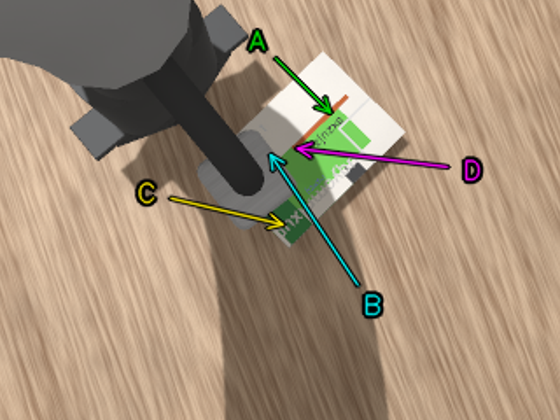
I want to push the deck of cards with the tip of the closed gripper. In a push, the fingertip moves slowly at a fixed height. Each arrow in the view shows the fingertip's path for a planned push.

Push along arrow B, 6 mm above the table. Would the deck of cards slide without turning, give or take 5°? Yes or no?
No
